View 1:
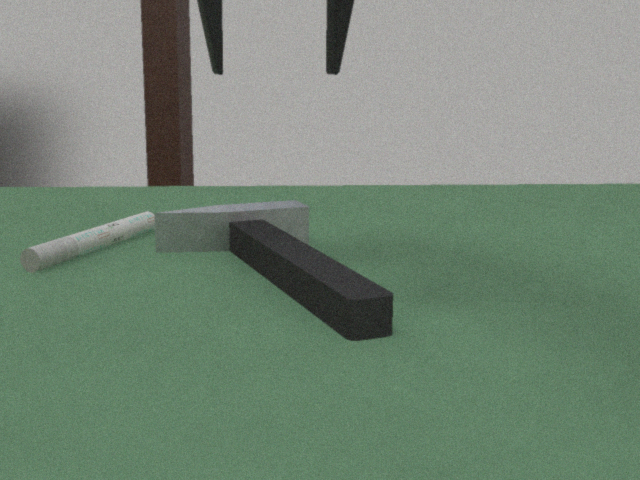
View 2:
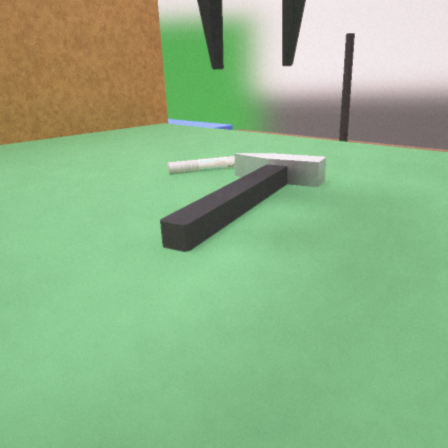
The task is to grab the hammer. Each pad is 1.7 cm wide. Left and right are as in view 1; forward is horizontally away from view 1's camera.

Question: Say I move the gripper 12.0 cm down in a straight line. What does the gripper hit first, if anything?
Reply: Nothing
